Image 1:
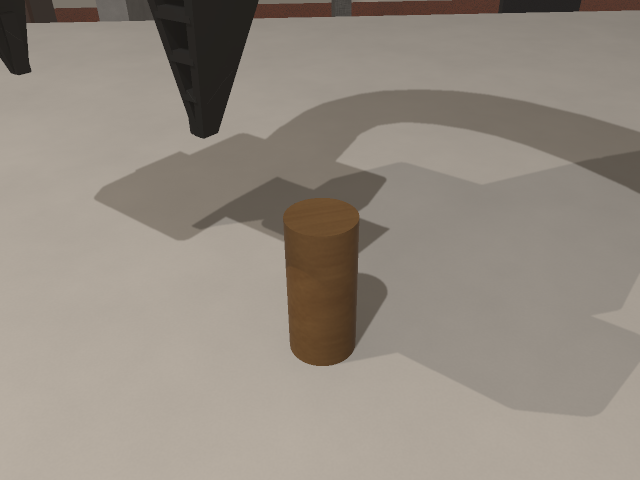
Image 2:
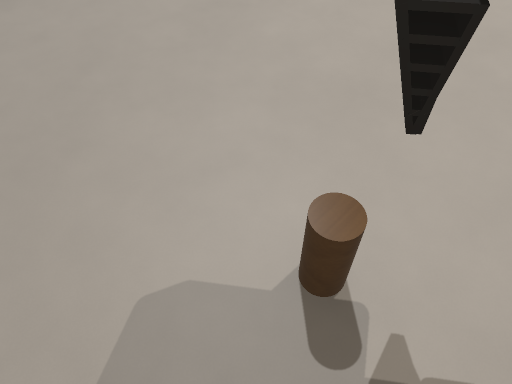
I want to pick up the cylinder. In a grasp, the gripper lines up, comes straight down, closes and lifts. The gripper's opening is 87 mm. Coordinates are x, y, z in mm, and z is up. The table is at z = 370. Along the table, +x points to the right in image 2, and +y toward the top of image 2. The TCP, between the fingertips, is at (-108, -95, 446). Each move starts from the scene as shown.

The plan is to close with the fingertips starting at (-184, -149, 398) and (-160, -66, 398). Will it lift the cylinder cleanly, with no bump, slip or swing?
Yes.

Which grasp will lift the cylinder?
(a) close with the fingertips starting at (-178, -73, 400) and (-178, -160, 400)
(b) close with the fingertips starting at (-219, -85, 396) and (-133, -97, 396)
(a)

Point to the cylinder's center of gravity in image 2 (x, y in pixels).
(328, 248)

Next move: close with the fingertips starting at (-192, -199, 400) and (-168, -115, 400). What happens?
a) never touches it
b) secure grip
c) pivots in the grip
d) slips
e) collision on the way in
e

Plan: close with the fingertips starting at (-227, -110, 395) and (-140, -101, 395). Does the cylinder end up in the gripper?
Yes.

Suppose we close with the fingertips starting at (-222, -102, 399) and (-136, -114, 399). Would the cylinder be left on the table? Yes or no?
No
